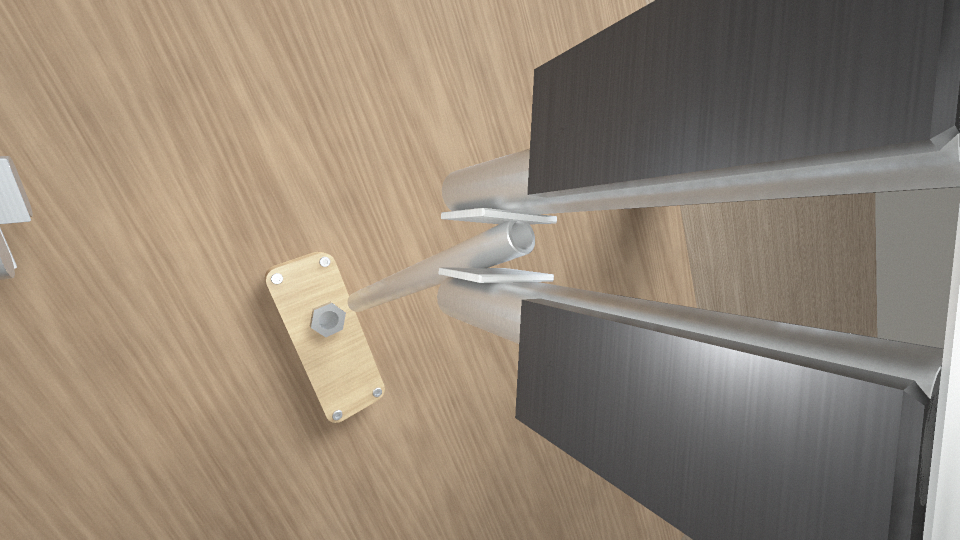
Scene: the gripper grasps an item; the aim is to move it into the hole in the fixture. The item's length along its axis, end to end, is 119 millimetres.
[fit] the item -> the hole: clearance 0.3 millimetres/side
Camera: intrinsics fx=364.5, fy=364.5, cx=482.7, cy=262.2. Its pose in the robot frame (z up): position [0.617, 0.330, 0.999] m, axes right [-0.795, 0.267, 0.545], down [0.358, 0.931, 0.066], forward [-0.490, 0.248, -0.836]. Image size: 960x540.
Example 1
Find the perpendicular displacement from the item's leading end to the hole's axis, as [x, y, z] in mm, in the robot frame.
[12.3, 11.4, 0.0]
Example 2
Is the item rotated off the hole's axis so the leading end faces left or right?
left
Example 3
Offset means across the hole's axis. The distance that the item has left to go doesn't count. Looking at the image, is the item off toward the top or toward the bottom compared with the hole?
It's off toward the top of the image.
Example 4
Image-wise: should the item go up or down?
Down
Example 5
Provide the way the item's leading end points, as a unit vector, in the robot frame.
[0.20, 0.23, -0.95]
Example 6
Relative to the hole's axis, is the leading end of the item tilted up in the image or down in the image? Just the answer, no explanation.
down
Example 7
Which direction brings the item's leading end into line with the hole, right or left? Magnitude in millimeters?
left, 8.0 mm
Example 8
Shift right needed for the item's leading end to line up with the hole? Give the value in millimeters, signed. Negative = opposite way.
-8.0
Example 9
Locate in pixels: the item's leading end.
(357, 302)
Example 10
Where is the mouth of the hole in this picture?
(328, 320)
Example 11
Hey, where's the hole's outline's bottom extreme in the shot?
(329, 329)
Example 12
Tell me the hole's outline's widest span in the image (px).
20 px
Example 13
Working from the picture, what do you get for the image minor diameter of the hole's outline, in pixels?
18 px
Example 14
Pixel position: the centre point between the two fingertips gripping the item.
(475, 245)
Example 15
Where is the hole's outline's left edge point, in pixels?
(318, 321)
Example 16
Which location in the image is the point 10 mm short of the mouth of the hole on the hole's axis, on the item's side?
(332, 323)
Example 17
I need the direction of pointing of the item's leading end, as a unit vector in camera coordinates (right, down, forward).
[-0.61, 0.22, 0.76]
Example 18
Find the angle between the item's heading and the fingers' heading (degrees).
17.8 degrees
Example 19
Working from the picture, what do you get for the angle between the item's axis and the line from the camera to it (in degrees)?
21.0 degrees
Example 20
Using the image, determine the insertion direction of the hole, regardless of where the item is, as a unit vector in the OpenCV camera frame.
[-0.54, -0.07, 0.84]
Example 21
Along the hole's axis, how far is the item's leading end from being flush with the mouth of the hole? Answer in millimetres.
32.7 mm
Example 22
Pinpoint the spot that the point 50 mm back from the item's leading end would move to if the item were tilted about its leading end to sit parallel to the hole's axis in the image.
(390, 322)
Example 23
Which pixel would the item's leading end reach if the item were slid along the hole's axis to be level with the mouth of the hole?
(342, 293)
